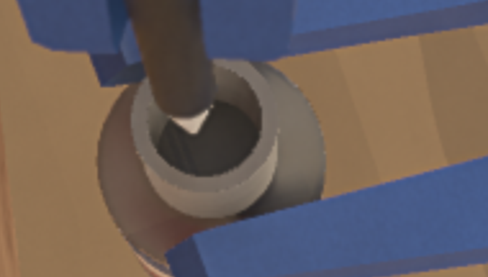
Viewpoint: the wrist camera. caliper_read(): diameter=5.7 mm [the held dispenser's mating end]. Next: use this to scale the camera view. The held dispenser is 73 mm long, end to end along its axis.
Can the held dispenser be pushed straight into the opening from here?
Yes. It's lined up and straight, so slide it straight in.
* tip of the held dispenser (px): (193, 127)
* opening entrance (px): (205, 120)
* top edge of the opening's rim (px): (205, 64)
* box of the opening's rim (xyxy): [147, 64, 262, 176]
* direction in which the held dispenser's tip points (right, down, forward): [-0.06, 0.13, 0.99]
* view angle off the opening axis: 12.1 degrees
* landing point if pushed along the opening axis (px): (193, 130)
